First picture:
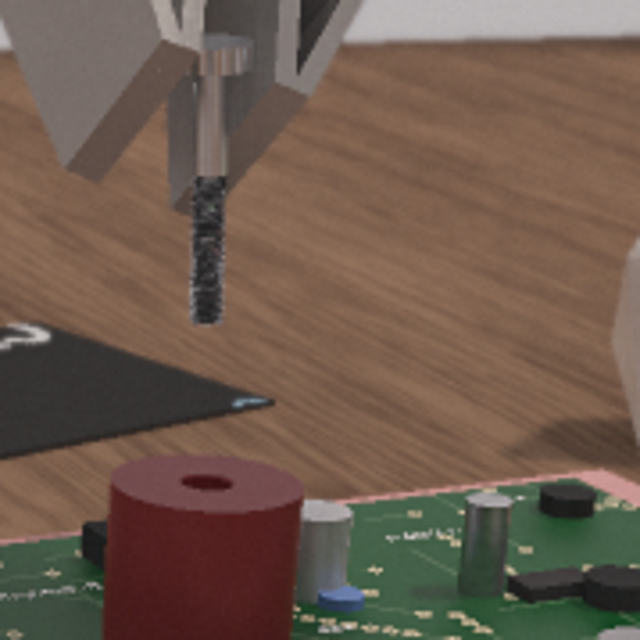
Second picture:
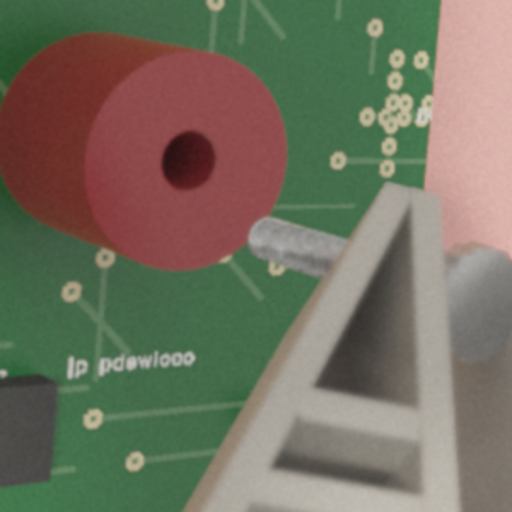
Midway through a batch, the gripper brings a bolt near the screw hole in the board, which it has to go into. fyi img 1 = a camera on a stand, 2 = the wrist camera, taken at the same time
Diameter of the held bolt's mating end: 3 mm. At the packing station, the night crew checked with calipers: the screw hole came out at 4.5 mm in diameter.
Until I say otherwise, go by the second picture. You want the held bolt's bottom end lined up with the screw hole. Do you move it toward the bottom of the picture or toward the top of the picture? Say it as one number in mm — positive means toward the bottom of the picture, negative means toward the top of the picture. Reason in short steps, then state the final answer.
Leading end at (265, 238), screw hole at (190, 161)
Gap along the axis ≈ 13.0 mm
Pushed straight in, it lands at (175, 207)
Its miss has a component of 48.6 px toward the bottom of the picture
Scale that way ≈ 13.33 px/mm
Offset = 48.6 / 13.33 = 3.6 mm
Answer: -3.6

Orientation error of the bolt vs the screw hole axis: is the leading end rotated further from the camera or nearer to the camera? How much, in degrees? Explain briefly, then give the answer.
If it were straight, the bolt would be seen about 33° from end-on
It's seen about 36° from end-on
Its back end leans 36 - 33 = 3° further from the camera, so its leading end points nearer to the camera
Answer: Nearer, 3°
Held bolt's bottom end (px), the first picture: (206, 321)
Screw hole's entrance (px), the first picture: (207, 482)
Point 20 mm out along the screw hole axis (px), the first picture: (223, 250)
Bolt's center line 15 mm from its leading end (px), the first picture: (210, 144)
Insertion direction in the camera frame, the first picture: [-0.05, 0.91, 0.41]
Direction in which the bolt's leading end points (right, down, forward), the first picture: [0.00, 0.90, 0.43]
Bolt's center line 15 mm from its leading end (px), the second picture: (397, 279)
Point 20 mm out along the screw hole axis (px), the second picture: (335, 203)
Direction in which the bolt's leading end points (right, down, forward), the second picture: [-0.71, -0.13, 0.69]
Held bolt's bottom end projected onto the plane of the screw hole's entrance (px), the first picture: (195, 469)

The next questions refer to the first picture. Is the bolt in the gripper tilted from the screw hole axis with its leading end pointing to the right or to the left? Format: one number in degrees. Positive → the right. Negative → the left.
3

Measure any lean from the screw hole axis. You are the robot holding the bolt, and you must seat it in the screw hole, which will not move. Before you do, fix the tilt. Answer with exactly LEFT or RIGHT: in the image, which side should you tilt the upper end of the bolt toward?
RIGHT
